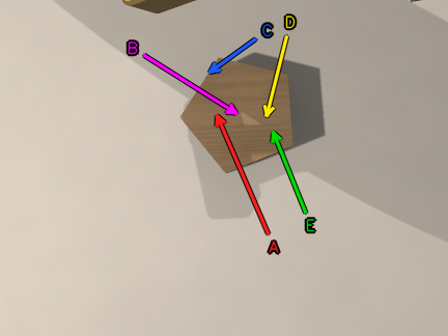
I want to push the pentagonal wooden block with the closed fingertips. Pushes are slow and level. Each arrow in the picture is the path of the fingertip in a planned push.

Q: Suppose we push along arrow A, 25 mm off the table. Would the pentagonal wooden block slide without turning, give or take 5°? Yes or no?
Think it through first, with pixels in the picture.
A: The push goes from (268, 233) to (217, 116).
In the picture, it goes mostly up.
The center of mass is at (241, 115).
The push's line passes left of the center of mass.
Pushing up, left of the center of mass, turns it clockwise.
Answer: No
